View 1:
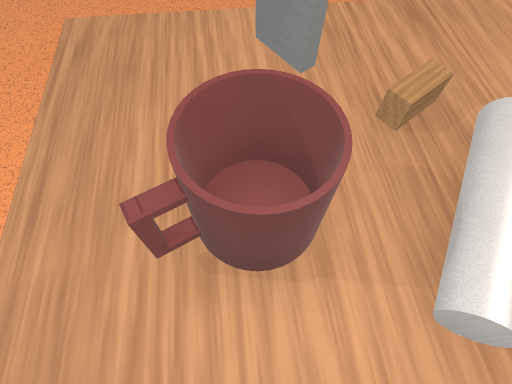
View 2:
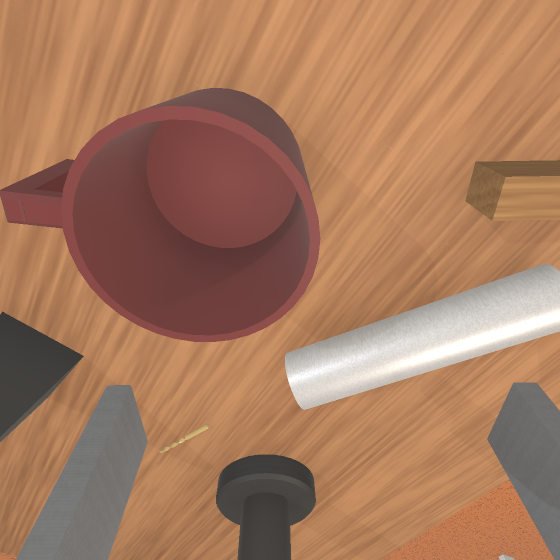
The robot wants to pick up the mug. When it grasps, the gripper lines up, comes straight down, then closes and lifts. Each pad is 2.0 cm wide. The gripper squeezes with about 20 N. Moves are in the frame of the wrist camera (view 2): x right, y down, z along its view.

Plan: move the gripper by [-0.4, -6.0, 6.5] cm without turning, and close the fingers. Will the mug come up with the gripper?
Yes
